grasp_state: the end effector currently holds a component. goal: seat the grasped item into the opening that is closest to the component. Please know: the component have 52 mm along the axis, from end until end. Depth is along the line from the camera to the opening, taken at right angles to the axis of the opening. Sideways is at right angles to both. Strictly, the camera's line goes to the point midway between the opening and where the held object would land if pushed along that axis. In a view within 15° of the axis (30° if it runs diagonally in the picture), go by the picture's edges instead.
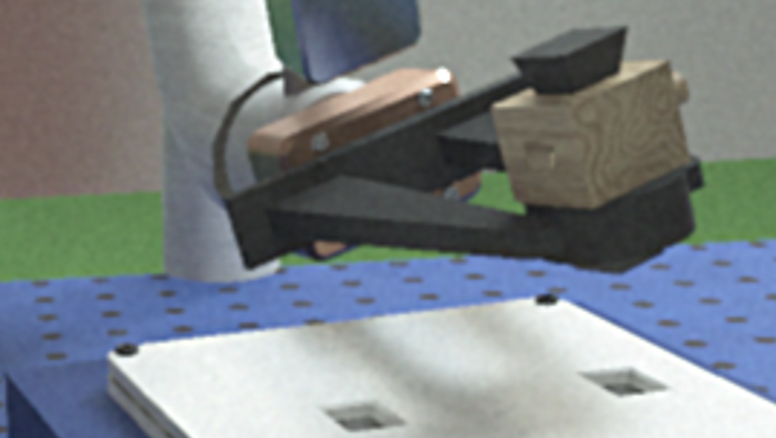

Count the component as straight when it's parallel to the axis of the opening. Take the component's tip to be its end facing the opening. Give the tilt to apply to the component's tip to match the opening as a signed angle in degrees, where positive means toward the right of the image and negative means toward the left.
-18°
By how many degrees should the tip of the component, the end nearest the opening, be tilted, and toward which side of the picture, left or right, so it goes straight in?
18° to the left
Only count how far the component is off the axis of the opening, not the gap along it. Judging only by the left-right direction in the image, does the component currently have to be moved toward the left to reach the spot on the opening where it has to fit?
No
